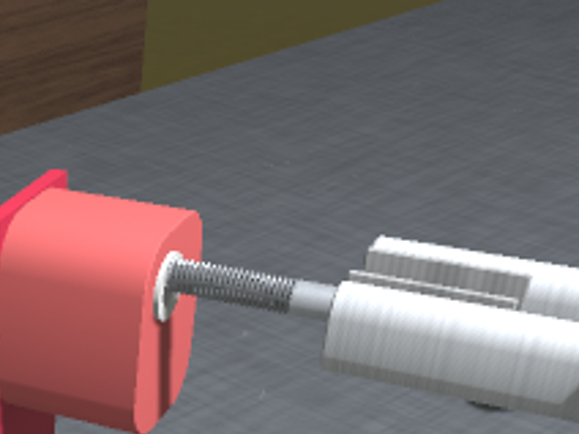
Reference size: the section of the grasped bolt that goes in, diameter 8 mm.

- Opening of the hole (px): [171, 286]
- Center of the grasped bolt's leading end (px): [171, 274]
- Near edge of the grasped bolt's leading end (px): [166, 273]
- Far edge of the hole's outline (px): [176, 287]
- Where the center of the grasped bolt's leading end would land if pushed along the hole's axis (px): [171, 274]

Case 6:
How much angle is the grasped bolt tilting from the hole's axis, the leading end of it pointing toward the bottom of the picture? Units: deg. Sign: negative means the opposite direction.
0

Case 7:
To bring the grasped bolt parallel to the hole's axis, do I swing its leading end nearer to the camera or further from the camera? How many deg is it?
0 deg

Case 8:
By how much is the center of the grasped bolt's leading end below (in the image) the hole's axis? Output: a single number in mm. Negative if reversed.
-2.7
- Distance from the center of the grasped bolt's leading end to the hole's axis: 3.4 mm
